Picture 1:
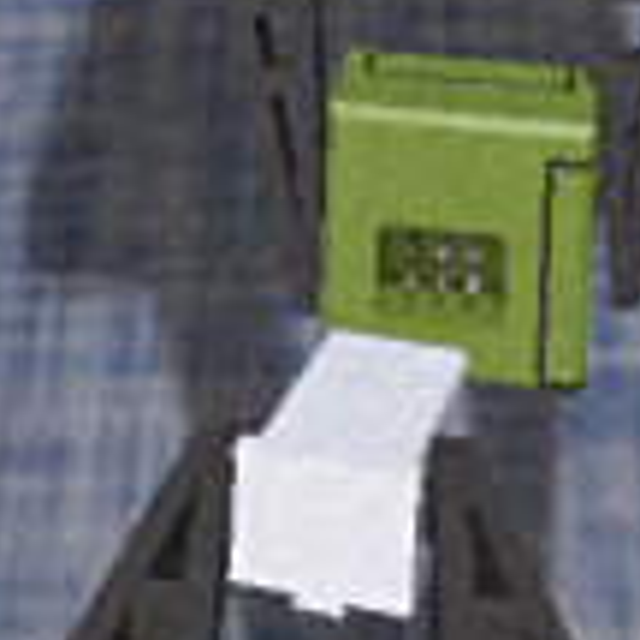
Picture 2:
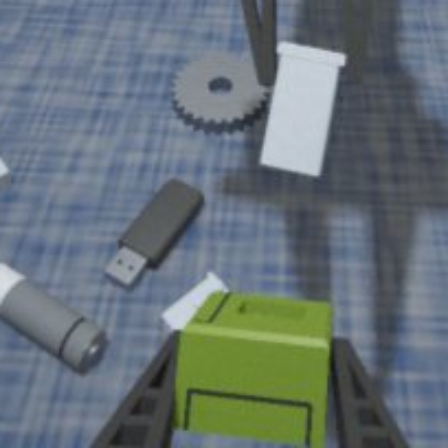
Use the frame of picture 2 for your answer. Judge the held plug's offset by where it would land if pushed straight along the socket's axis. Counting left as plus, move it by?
1.7 mm
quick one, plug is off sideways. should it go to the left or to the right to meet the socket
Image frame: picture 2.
to the left
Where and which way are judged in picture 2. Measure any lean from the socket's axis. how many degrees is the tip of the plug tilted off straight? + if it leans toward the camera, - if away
-5.7°
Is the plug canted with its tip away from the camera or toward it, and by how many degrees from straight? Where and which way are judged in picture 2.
Tip away from the camera, 5.7°
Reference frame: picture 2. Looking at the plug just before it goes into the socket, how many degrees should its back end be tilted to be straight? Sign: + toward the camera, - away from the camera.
-5.7°
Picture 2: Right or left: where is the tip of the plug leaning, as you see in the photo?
left
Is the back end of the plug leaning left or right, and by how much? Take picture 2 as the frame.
Right, 6.8°
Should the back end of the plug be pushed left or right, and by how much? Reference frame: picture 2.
Left, 6.8°
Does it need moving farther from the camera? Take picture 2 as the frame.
Yes.
